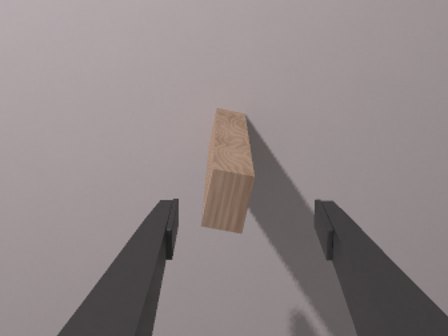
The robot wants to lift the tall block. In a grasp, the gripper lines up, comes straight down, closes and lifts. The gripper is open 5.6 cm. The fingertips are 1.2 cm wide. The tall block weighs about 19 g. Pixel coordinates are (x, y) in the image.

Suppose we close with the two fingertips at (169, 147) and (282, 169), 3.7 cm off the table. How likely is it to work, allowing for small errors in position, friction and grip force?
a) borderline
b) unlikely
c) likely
c
